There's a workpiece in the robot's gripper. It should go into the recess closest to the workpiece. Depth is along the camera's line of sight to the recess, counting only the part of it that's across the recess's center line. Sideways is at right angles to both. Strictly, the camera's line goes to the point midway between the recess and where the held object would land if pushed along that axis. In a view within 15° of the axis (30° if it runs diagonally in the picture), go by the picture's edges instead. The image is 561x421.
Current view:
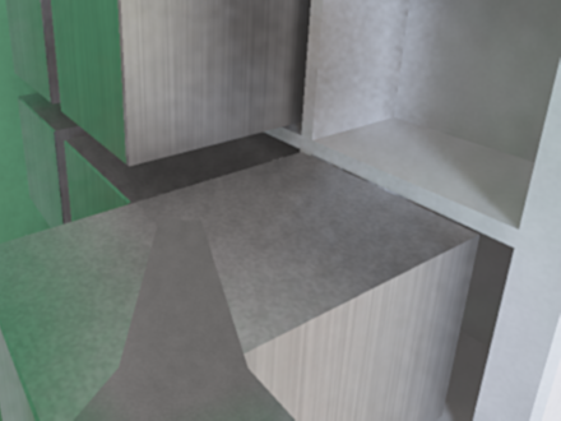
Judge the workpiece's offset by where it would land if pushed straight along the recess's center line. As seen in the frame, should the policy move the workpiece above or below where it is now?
Below

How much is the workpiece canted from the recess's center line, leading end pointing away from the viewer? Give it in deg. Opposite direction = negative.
0
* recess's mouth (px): (380, 285)
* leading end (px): (367, 271)
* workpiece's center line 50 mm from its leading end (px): (133, 383)
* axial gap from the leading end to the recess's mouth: 3.1 mm
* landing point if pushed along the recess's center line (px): (377, 266)
